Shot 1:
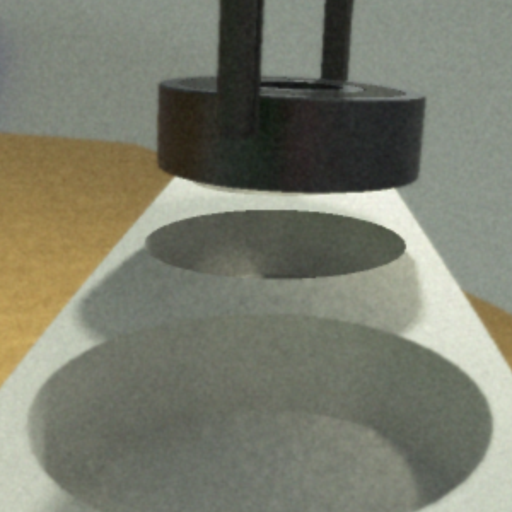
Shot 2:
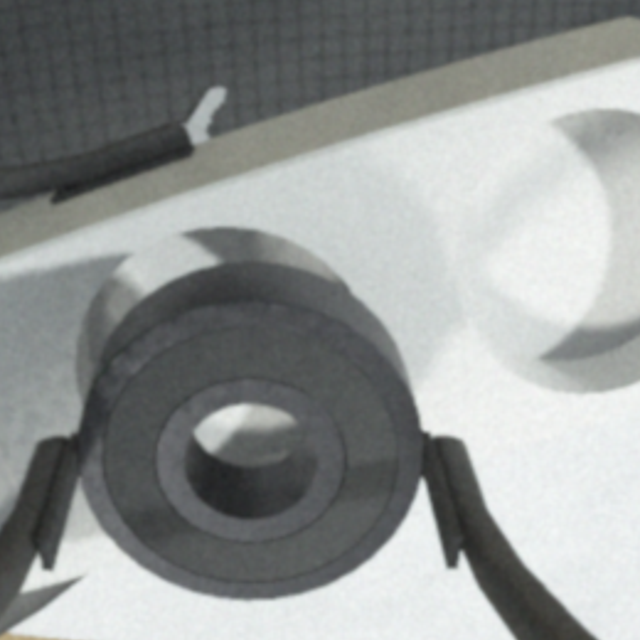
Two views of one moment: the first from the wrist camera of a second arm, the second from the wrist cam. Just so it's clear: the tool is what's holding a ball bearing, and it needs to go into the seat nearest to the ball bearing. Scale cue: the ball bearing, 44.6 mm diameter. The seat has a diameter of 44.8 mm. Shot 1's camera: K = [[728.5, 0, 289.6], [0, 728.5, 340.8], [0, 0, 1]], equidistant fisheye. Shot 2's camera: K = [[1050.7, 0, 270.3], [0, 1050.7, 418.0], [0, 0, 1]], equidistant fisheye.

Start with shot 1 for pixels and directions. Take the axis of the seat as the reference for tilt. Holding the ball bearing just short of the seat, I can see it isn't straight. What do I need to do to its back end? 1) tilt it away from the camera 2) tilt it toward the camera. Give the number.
1
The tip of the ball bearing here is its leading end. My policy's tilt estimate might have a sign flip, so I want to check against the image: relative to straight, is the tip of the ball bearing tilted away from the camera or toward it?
The tip is tilted away from the camera.
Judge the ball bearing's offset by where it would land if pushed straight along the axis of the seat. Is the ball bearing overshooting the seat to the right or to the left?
right
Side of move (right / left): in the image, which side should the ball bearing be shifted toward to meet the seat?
Left
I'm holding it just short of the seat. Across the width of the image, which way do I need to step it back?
To the left.
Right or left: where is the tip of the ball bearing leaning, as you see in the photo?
left
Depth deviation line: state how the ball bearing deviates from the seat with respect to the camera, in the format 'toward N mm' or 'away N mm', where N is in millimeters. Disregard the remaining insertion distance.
away 3.2 mm
